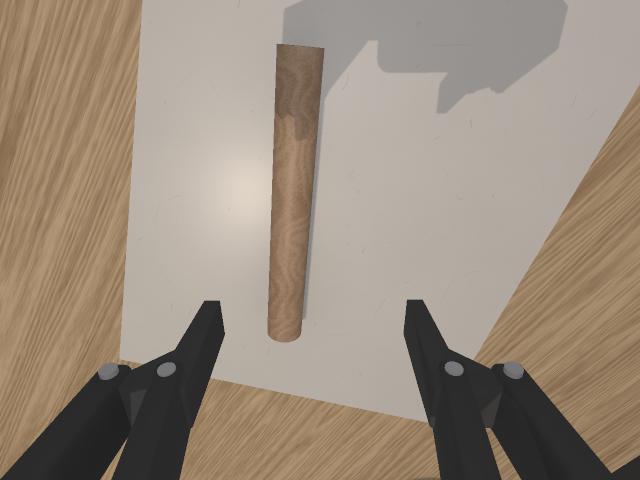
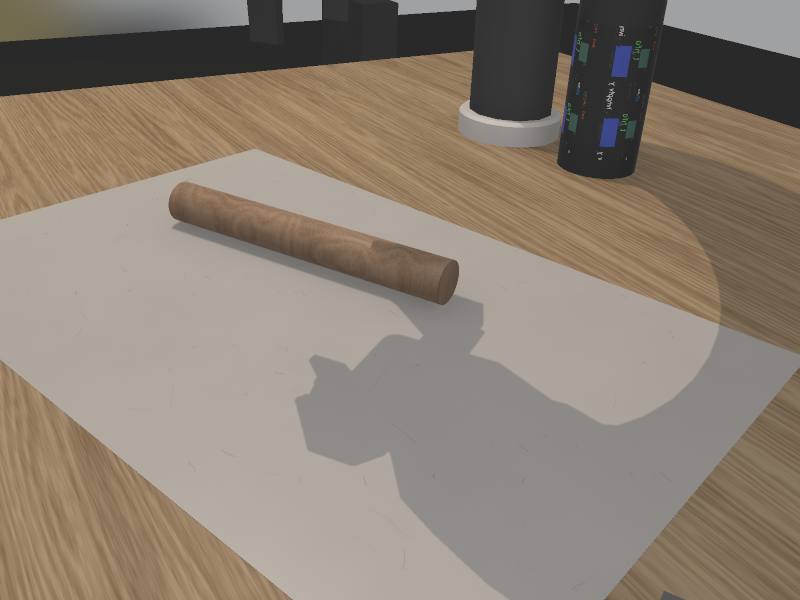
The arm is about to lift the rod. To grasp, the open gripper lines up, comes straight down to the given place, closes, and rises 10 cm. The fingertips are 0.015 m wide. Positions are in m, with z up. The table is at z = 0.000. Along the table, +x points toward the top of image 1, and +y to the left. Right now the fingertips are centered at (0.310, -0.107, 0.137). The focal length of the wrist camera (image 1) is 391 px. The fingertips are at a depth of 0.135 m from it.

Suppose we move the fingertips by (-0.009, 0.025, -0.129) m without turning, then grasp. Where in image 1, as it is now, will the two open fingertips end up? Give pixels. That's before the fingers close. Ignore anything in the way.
(232, 205) and (328, 204)

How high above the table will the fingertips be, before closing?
0.008 m

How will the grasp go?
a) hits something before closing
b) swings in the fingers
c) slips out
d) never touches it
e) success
e

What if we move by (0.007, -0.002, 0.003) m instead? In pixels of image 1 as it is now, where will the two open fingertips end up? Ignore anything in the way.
(224, 307) and (414, 306)

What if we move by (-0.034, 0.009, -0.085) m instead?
(246, 273) and (355, 272)

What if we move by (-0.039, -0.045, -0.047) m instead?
(343, 321) and (470, 321)

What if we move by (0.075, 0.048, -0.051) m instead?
(105, 73) and (271, 71)
